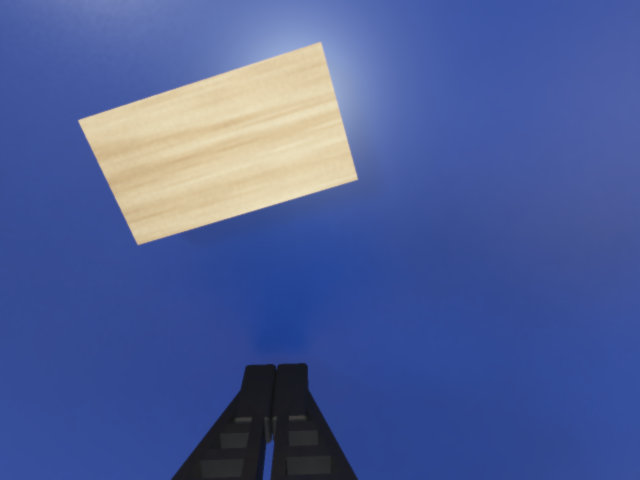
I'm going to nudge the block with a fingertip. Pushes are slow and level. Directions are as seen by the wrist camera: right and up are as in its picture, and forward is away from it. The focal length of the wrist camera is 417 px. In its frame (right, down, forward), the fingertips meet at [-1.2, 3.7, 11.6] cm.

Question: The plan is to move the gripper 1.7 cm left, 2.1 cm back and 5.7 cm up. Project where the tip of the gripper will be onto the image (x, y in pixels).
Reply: [194, 155]

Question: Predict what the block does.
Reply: It slides, and turns clockwise by about 20° (seen from above).

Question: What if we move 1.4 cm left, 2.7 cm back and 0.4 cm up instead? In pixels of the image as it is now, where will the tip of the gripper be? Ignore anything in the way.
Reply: [197, 396]

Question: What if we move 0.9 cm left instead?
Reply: [245, 374]

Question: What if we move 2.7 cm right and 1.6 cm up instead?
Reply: [374, 316]
